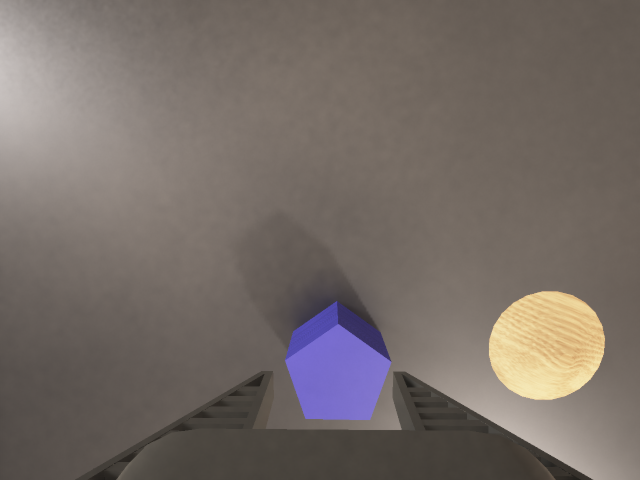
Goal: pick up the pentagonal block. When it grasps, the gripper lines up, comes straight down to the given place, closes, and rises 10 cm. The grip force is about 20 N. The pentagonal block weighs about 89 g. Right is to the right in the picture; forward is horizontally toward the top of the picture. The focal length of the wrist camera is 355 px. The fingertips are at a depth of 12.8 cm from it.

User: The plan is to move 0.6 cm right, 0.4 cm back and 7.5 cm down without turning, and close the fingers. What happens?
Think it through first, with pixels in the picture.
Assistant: Open fingertips: (305, 323) and (381, 323)
Their height above the table: 3.5 cm
Way in: clear.
The fingers overlap it by 0.8 cm from their tips.
They meet a corner or a slope.
That's too steep for friction to hold.
Answer: It slips out as the fingers close.

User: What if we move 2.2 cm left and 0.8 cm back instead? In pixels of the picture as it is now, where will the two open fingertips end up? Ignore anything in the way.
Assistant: (214, 403) and (331, 404)
